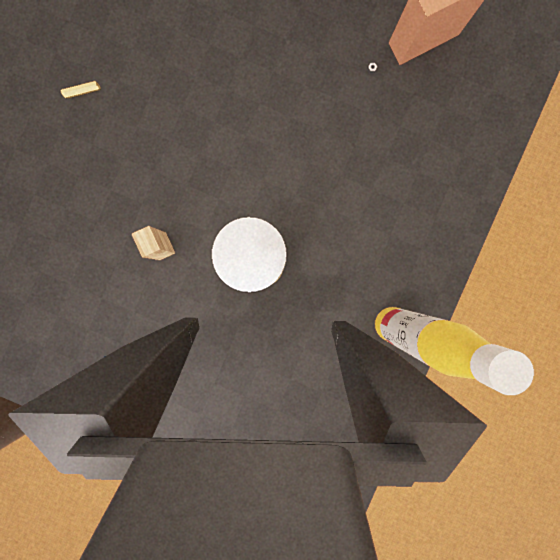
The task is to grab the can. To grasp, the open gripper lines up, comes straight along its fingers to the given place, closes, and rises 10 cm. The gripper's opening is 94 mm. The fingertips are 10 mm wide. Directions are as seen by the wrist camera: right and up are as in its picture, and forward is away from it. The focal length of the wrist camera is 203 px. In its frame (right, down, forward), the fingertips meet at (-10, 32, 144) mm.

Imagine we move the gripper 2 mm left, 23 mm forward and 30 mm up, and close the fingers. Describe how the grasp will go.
It slips out as the fingers close.

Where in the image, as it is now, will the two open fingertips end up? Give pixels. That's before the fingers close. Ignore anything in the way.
(207, 280) and (321, 283)
